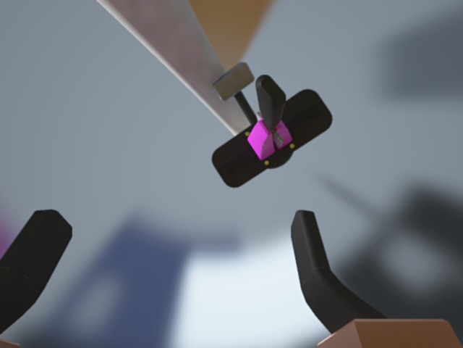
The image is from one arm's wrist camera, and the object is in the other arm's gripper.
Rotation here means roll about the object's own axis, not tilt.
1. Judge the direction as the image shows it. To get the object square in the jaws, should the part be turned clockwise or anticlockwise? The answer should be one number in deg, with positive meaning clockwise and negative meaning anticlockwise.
7
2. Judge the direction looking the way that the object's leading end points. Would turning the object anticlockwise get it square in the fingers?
Yes
